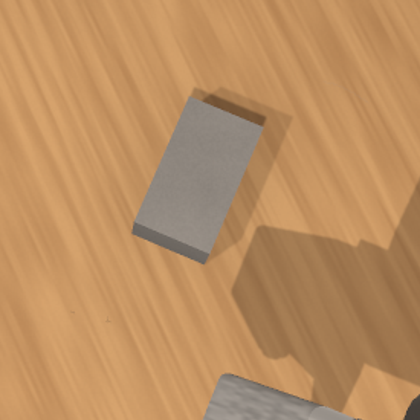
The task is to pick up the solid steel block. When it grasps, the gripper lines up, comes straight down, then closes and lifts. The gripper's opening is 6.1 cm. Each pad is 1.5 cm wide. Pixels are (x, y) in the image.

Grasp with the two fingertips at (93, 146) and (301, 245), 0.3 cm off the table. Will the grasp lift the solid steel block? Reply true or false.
true
